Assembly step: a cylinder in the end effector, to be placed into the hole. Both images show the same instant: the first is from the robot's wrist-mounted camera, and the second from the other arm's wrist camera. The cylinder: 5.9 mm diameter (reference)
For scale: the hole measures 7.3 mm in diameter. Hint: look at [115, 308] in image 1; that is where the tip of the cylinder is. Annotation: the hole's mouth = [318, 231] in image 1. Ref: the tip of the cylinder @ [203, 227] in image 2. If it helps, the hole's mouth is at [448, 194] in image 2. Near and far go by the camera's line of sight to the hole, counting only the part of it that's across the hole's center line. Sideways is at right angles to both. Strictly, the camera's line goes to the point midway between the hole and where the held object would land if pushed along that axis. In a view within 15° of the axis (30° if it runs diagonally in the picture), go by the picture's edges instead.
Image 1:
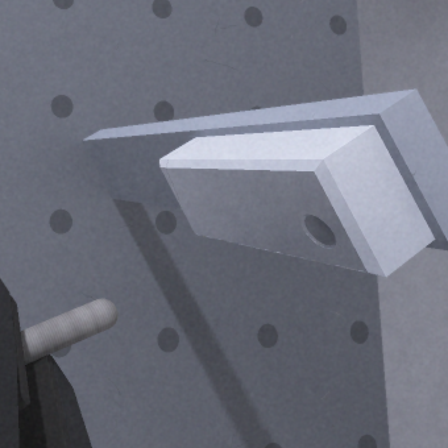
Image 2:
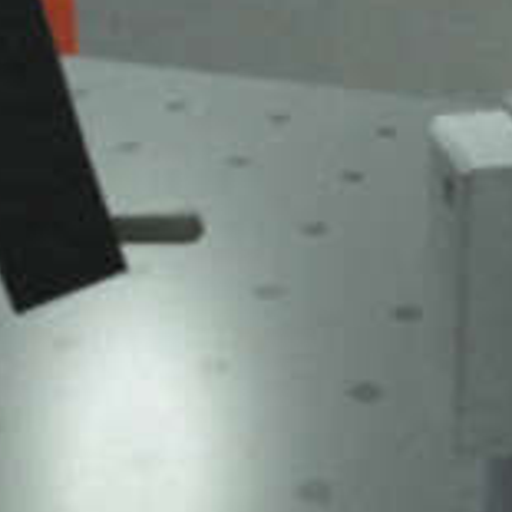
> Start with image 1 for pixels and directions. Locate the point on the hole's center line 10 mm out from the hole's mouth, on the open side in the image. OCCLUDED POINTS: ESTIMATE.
[284, 255]
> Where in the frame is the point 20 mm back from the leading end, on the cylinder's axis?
[27, 345]
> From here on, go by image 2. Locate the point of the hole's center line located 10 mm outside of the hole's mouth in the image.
[399, 198]
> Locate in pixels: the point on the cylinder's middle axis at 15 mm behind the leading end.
[125, 229]
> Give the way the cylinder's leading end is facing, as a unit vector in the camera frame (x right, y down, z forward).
[1.00, -0.01, 0.09]
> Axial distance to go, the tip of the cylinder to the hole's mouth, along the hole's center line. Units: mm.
47.1 mm
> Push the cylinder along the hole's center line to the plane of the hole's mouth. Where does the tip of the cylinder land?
[436, 205]
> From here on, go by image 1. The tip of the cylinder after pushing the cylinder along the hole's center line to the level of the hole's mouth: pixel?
[280, 197]
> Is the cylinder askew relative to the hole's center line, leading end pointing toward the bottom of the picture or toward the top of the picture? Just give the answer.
Down
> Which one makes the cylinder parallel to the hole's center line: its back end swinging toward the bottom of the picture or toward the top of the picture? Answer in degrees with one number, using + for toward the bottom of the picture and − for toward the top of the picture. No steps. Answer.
9
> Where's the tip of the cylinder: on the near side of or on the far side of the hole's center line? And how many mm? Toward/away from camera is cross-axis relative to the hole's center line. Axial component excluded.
Far side, 1.8 mm
